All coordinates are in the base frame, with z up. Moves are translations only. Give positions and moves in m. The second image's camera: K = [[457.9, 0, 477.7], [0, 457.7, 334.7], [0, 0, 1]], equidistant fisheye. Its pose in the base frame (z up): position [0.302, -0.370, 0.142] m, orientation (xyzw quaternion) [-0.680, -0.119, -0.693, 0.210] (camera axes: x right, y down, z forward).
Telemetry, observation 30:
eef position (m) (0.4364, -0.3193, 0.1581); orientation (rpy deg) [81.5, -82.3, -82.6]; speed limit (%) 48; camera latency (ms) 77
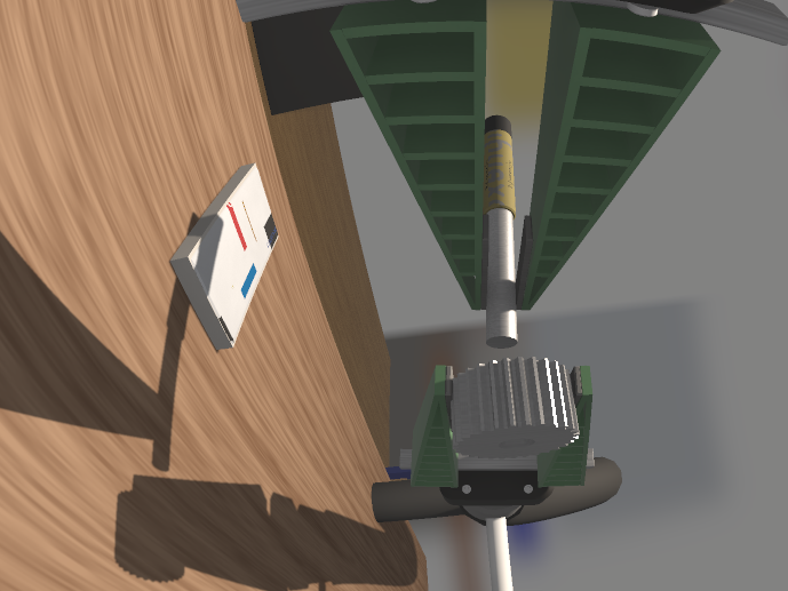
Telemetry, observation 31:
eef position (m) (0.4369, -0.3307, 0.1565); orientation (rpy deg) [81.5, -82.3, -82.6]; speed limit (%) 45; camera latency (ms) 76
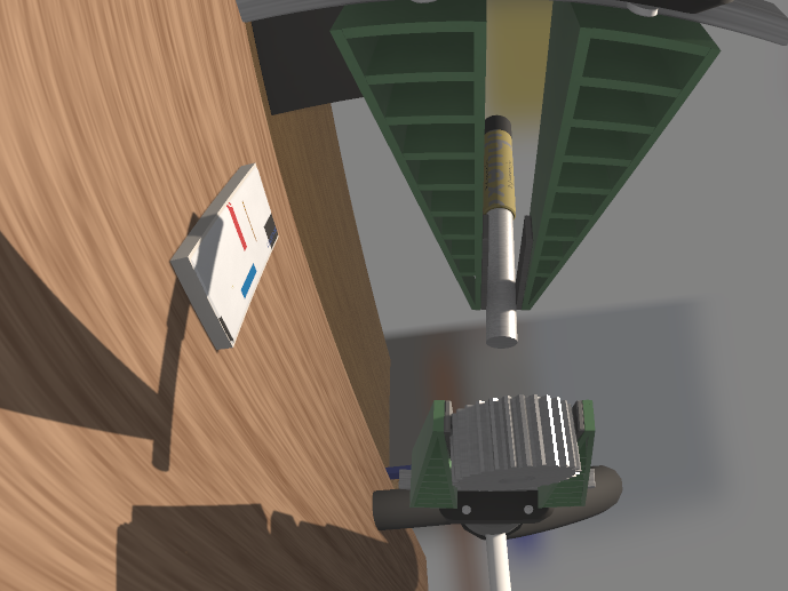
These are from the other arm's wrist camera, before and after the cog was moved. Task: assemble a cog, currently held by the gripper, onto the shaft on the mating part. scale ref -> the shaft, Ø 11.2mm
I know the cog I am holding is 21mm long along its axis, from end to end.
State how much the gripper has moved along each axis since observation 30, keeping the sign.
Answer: (0.0005, -0.0114, -0.0016)
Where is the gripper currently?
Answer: (0.4369, -0.3307, 0.1565)
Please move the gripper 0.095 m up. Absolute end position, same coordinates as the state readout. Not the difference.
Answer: (0.4369, -0.3307, 0.2515)
